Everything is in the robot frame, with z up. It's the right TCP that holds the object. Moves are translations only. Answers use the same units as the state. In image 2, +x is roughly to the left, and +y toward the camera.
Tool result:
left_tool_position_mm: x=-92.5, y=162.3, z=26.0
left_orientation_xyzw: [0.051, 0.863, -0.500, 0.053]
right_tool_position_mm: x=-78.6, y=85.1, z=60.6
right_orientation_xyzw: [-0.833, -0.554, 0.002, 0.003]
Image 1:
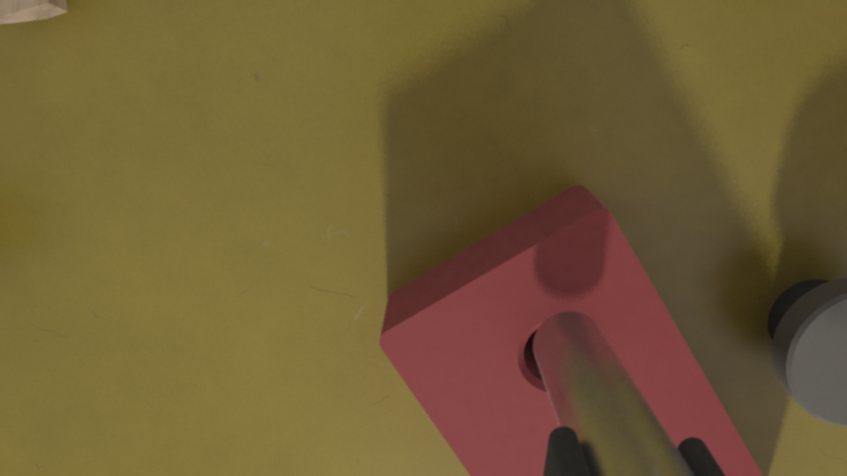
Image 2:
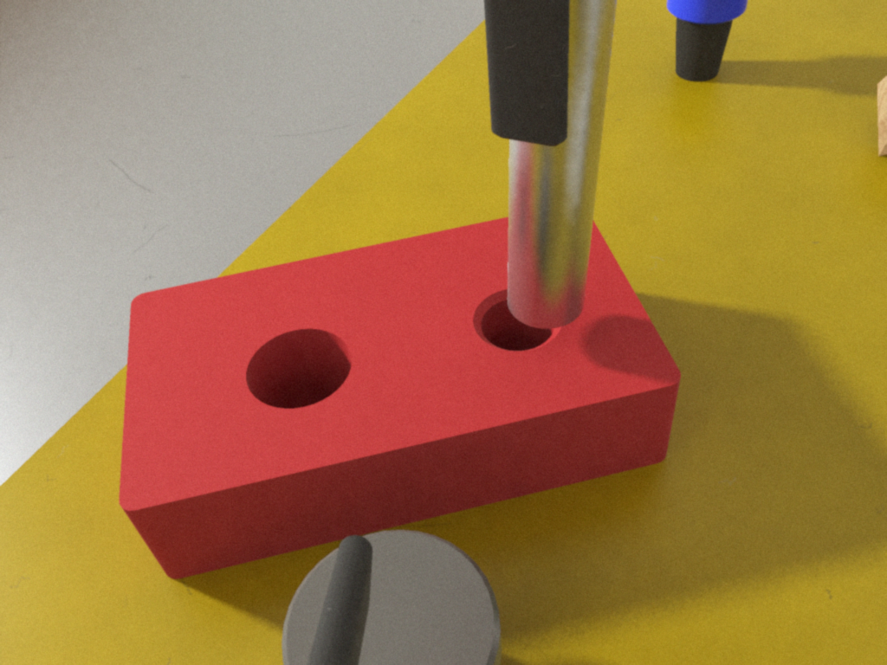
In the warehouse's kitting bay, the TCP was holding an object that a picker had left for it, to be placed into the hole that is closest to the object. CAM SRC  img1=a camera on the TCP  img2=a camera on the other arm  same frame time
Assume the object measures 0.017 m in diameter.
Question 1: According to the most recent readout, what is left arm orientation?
[0.051, 0.863, -0.500, 0.053]
